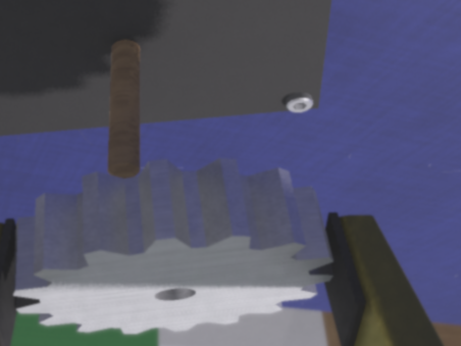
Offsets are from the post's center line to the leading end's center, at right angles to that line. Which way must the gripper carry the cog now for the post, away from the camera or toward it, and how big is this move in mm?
Away from the camera, 8.3 mm.
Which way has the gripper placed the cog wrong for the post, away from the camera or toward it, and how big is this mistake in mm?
Toward the camera, 8.3 mm.
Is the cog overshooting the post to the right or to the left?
right
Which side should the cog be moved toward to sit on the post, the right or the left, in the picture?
left
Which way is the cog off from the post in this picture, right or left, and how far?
Right, 8.3 mm
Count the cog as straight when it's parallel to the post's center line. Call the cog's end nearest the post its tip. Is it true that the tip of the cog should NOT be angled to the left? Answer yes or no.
yes
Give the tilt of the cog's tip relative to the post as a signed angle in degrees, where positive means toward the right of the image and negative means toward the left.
-4°
